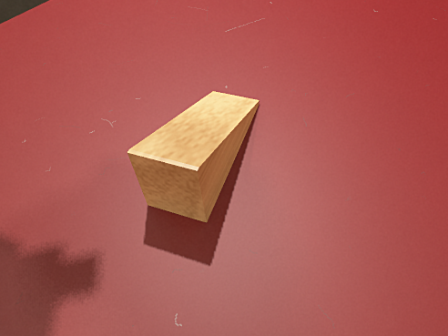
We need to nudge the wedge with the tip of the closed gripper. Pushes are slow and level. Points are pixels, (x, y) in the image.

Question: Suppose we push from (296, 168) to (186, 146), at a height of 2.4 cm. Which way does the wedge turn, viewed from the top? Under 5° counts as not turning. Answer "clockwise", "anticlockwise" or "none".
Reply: clockwise
